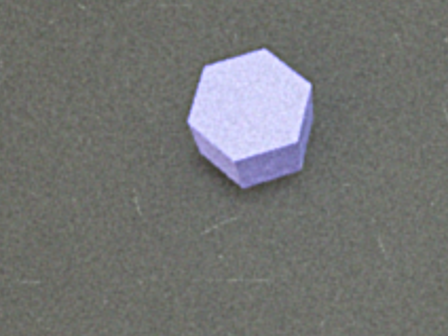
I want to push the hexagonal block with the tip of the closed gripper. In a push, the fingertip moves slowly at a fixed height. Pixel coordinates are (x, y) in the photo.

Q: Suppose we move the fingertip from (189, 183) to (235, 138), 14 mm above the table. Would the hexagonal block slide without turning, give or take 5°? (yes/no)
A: yes
